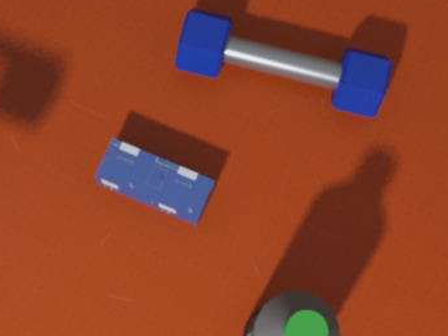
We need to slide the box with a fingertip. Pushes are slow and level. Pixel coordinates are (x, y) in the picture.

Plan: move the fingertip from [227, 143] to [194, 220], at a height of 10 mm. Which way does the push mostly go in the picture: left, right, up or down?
down

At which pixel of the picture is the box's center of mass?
[154, 182]

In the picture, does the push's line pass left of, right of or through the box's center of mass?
Right of it

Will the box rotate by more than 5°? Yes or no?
Yes
